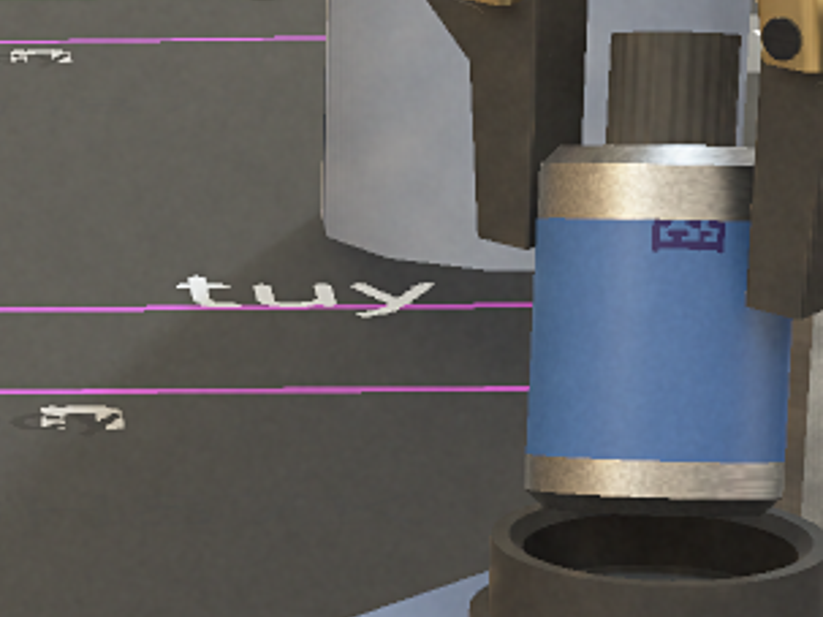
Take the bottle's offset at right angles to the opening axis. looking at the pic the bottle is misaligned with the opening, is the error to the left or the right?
to the left

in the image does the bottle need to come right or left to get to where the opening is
right

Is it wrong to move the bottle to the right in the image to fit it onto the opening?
No

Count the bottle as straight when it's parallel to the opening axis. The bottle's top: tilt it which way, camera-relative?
Toward the camera.
